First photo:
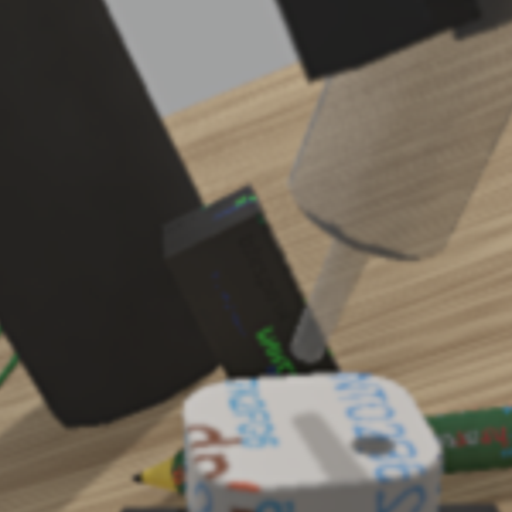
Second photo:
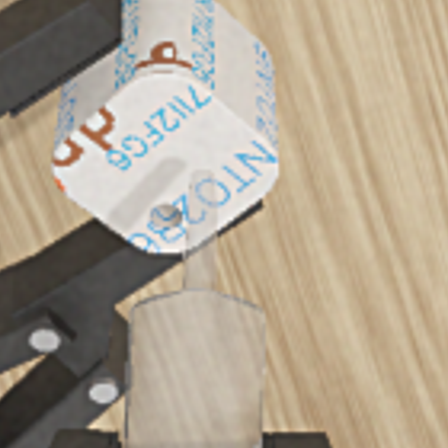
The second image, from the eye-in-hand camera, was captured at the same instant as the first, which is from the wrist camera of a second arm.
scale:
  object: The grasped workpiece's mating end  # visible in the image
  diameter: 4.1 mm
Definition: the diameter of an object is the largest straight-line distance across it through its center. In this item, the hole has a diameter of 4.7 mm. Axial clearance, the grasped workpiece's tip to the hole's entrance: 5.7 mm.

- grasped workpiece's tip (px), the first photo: (306, 351)
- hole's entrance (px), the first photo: (372, 445)
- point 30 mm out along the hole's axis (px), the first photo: (383, 154)
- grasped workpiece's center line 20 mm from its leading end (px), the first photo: (372, 200)
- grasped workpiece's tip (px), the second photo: (202, 175)
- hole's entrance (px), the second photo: (165, 216)
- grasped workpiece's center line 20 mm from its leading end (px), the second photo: (197, 321)
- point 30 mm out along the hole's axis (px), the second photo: (160, 378)
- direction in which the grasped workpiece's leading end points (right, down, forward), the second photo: [0.03, -0.95, 0.30]
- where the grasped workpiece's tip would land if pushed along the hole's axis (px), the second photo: (203, 147)
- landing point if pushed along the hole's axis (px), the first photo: (305, 399)
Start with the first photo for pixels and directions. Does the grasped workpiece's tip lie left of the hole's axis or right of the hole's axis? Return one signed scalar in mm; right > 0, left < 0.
-7
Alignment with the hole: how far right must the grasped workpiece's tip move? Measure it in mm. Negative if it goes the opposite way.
+7
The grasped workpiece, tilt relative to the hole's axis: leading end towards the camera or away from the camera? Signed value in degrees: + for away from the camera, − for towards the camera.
+15
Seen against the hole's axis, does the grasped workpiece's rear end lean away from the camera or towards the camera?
towards
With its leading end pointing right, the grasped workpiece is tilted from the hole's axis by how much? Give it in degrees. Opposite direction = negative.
-19
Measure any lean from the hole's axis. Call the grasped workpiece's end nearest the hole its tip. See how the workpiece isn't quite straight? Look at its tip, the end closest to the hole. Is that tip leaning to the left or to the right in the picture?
Left
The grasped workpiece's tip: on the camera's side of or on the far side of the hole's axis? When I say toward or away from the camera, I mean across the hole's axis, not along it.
far side
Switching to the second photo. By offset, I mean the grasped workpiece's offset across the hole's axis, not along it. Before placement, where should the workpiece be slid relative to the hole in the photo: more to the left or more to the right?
It should be slid more to the left.
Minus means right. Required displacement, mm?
5 mm
